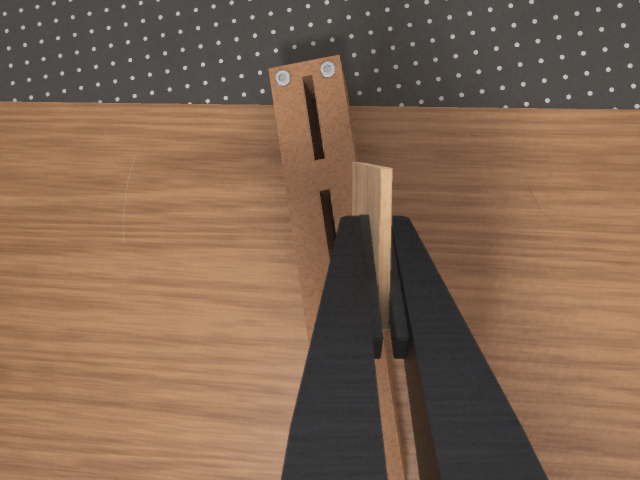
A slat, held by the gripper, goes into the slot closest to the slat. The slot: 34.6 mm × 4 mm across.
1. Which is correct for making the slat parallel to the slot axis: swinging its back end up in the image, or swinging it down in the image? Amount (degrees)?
up, 11°
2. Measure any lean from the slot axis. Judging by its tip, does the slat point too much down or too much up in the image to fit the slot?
up
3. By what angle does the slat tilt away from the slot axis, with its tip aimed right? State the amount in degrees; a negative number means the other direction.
-7
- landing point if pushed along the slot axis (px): x=357, y=211
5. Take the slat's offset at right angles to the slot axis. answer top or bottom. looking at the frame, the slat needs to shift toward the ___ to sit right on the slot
bottom
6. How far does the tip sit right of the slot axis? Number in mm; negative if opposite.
10.9
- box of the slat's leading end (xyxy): [351, 162, 359, 252]
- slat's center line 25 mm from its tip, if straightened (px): x=351, y=200
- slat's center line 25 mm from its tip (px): x=360, y=215
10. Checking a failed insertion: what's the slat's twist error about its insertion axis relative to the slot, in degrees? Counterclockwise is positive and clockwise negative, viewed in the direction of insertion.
-9°
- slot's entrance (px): x=330, y=232
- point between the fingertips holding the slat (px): x=373, y=223
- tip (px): x=355, y=207
